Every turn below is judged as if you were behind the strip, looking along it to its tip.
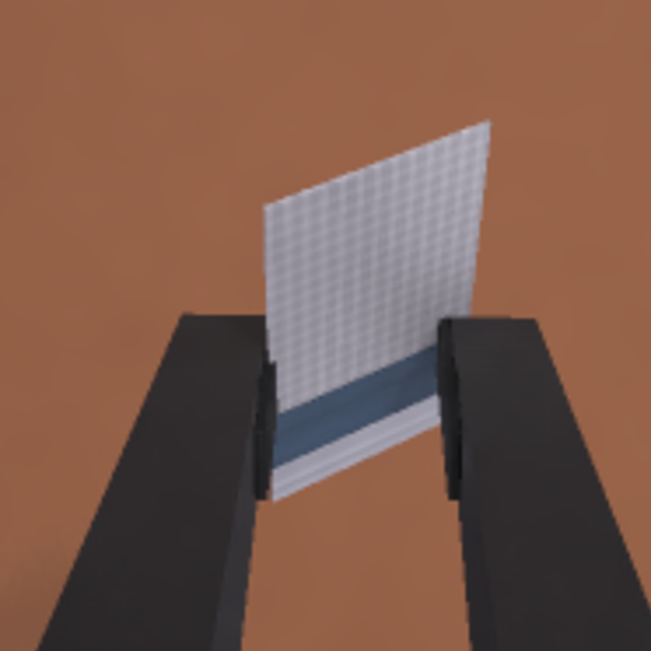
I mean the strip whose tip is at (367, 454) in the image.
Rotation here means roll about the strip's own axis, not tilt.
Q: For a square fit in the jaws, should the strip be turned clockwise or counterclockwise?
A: clockwise
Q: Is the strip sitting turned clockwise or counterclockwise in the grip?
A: counterclockwise
